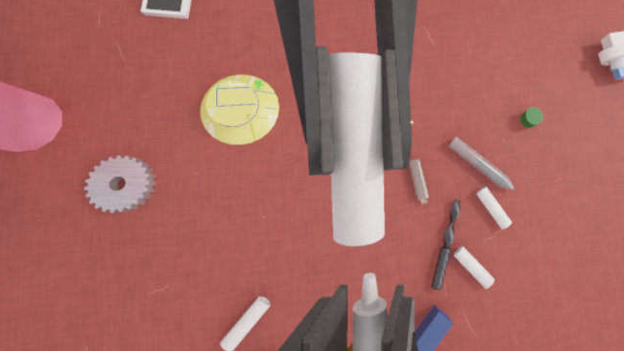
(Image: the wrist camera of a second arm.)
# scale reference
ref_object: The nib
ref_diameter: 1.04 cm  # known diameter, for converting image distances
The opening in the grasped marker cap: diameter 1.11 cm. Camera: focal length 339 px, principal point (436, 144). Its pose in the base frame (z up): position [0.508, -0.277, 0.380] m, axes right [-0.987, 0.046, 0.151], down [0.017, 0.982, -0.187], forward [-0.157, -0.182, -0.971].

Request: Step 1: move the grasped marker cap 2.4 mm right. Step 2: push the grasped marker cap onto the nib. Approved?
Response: Yes. It's already straight, so go ahead.
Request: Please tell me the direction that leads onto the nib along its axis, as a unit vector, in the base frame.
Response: [0.00, 0.95, -0.32]
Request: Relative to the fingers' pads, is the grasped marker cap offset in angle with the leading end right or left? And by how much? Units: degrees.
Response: 0.0 degrees
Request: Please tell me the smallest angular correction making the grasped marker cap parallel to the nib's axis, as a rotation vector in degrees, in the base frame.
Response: [0, 0, 0]
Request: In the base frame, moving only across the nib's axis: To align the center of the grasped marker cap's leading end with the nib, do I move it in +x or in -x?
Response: -x
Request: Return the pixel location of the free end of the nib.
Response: (369, 275)
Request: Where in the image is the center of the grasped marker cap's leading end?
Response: (359, 236)
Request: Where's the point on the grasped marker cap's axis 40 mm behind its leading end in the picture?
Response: (355, 86)
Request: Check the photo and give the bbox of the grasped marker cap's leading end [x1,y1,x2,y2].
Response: [333, 226, 384, 246]
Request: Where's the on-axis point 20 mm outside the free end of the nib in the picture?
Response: (367, 206)
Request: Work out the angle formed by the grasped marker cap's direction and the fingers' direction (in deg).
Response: 12.9 degrees
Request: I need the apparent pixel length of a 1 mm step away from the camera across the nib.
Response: 1.8
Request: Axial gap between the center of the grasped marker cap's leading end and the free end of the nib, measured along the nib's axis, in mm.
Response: 11.9 mm
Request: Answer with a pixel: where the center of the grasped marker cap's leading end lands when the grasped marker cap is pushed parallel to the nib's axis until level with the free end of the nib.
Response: (360, 277)
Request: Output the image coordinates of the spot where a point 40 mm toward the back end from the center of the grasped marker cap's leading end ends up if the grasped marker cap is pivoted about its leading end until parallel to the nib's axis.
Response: (355, 86)
